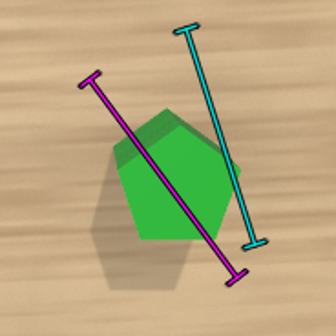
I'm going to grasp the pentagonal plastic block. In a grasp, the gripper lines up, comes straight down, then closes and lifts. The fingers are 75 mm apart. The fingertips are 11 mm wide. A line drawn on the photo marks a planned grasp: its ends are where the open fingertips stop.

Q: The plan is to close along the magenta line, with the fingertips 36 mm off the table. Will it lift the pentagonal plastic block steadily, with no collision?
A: Yes
